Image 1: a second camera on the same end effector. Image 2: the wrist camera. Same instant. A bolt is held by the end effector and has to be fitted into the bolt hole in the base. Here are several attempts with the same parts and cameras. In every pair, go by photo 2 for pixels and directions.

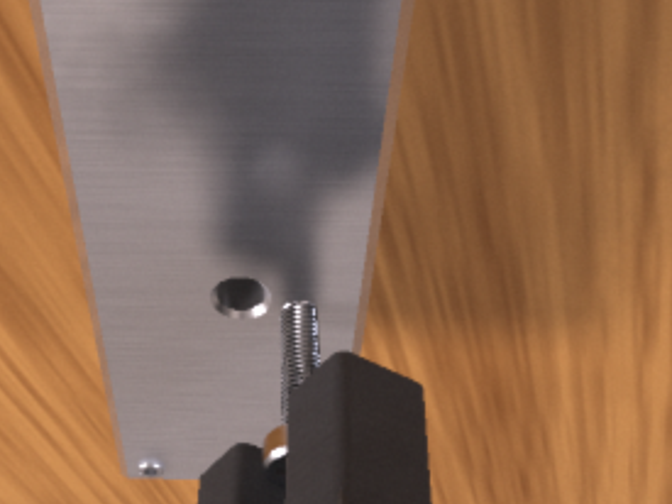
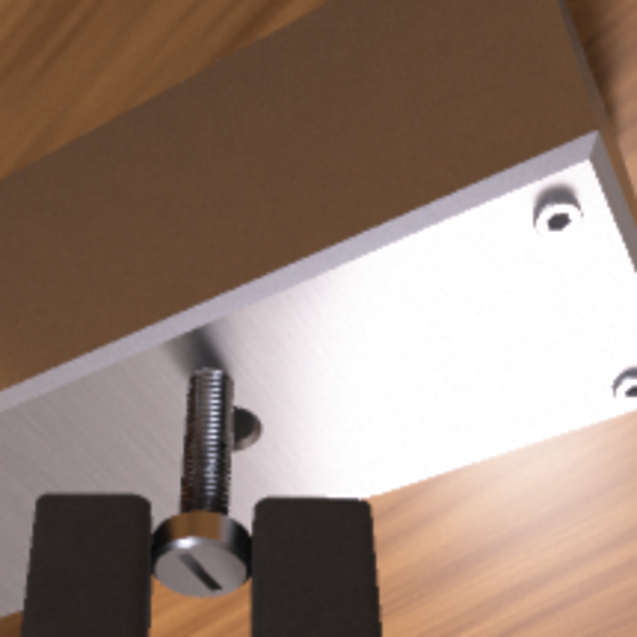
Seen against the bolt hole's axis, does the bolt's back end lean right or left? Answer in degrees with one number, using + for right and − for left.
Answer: -1.9
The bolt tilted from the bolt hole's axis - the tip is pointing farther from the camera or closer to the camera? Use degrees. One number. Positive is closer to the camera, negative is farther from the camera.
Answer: 0.1
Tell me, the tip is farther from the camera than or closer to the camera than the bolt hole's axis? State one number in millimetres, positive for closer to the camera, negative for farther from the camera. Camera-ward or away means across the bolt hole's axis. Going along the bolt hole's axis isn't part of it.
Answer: 7.6
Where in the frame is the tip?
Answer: (211, 383)
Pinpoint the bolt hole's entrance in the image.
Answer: (227, 429)

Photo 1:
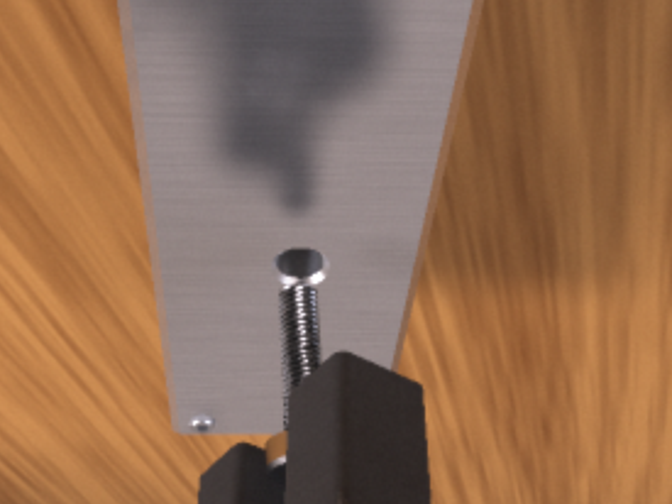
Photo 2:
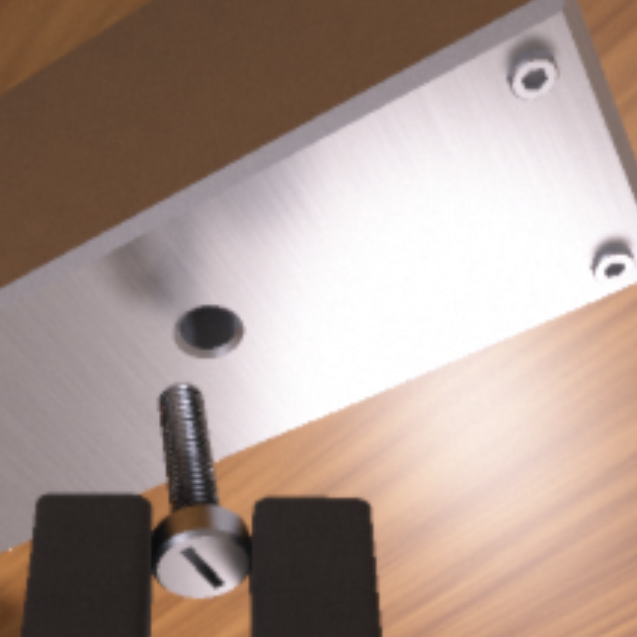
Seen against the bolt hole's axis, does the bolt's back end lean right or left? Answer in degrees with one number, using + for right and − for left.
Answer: 3.5
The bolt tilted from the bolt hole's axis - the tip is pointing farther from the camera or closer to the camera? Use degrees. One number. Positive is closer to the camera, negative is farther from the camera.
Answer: -4.3
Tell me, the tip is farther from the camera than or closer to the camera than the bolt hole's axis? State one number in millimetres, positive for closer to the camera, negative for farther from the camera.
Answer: -2.5
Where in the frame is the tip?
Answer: (180, 399)
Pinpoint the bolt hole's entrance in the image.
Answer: (208, 332)

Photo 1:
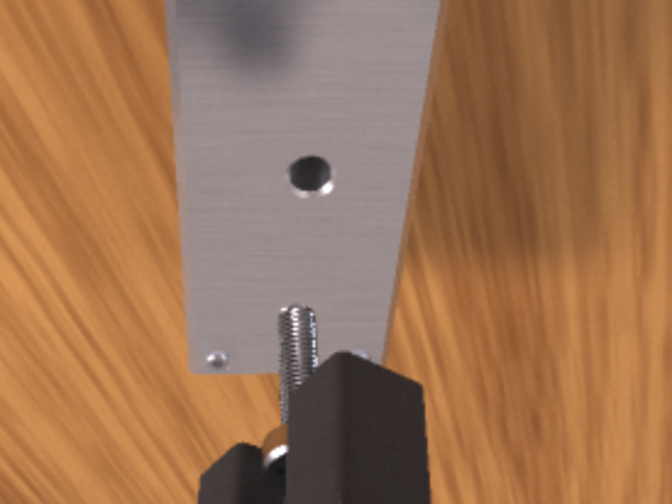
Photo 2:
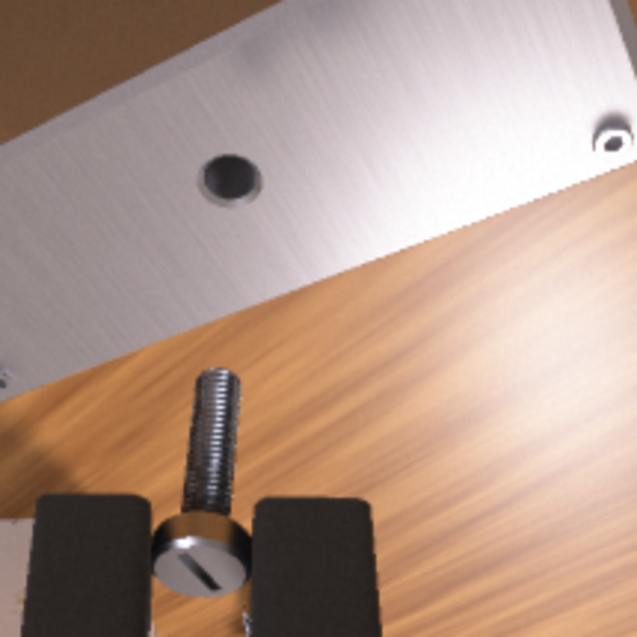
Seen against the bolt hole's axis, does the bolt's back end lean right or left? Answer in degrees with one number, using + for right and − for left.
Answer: 0.0
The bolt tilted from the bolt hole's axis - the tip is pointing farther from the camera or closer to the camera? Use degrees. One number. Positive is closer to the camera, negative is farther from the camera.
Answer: 0.0
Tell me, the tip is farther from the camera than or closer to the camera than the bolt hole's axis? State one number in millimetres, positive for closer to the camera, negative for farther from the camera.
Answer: -3.1
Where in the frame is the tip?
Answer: (218, 382)
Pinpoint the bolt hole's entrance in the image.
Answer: (229, 181)
